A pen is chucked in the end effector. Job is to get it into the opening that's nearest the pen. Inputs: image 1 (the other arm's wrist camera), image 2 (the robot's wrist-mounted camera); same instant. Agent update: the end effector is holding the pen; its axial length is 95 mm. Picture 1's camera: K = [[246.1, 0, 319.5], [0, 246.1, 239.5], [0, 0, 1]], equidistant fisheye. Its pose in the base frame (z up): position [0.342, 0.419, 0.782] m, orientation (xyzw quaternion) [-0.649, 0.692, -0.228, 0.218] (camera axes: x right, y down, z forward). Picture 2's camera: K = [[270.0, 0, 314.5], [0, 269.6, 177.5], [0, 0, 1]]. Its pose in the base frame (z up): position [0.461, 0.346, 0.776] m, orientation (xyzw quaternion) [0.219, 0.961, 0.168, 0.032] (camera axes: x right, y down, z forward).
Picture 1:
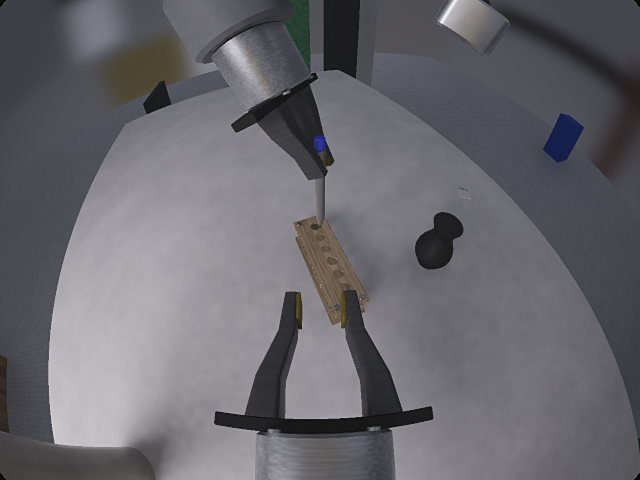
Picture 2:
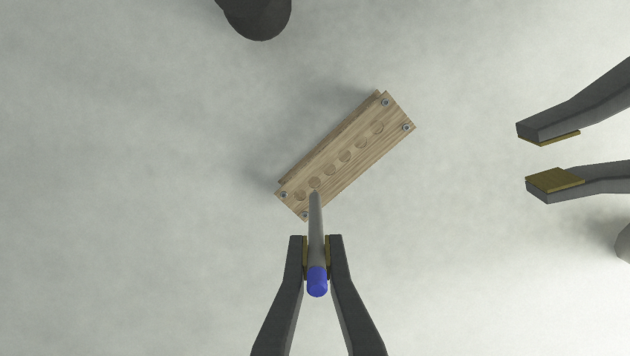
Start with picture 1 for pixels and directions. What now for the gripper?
It's lined up and straight, so guide it straight in.
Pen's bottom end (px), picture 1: [320, 227]
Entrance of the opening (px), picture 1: [320, 237]
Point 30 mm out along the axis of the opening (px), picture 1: [320, 216]
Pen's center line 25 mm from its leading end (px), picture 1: [320, 208]
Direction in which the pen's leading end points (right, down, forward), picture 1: [0.01, 0.60, 0.80]
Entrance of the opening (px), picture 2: [314, 182]
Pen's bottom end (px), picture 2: [314, 189]
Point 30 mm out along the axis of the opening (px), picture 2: [314, 199]
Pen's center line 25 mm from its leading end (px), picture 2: [315, 205]
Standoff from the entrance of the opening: 15.3 mm
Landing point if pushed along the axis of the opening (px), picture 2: [314, 182]
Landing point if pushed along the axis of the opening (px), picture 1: [320, 237]
